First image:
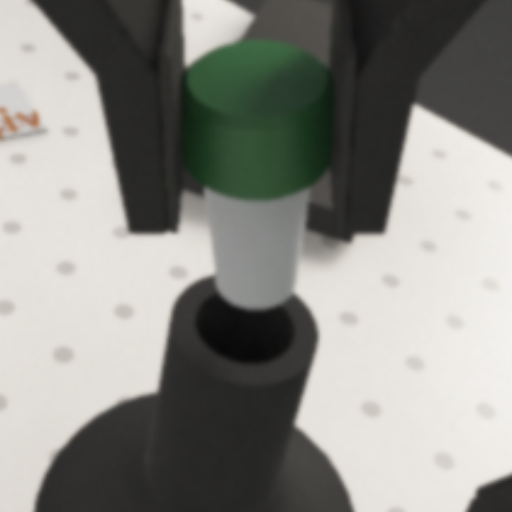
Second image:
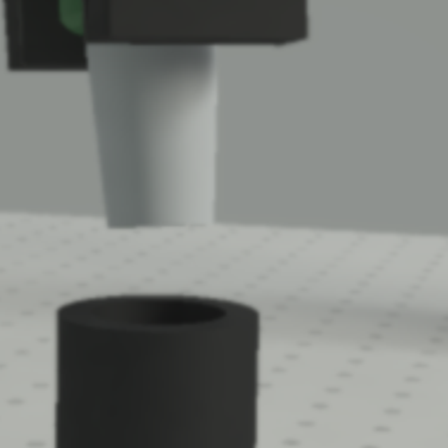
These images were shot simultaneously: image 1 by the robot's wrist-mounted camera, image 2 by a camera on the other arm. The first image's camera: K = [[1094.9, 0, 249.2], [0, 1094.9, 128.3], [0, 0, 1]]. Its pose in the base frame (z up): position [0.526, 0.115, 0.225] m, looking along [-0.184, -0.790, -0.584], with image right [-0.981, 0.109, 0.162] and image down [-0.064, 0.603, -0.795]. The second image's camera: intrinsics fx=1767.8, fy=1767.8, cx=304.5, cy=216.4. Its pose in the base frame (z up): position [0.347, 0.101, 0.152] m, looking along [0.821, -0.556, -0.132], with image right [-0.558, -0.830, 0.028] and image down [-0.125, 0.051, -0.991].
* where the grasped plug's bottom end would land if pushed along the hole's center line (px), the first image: x=245, y=325
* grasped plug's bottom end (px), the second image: x=160, y=226
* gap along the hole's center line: 9 mm
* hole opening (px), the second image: x=158, y=311
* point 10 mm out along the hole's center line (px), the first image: x=257, y=271
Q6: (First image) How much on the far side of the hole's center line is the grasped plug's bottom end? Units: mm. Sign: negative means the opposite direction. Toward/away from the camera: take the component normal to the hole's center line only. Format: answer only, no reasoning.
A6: 0
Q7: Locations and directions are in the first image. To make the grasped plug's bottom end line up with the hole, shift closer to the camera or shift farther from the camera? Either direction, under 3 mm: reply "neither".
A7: neither
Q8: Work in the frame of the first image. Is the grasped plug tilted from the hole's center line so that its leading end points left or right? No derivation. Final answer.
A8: right
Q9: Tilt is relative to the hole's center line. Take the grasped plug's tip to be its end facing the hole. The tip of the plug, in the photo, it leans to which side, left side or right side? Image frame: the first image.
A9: right
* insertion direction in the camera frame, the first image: [-0.16, 0.80, 0.58]
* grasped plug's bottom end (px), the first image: x=256, y=279
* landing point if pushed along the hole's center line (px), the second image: x=158, y=312
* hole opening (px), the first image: x=245, y=325
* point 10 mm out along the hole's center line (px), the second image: x=160, y=211
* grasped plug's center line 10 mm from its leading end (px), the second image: x=155, y=124
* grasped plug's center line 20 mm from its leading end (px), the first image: x=257, y=156
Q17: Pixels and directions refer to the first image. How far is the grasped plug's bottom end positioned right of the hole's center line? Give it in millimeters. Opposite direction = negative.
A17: 0
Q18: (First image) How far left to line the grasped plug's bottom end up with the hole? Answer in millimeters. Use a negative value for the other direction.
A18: 0
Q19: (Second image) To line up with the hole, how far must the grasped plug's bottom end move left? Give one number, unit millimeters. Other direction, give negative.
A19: 0
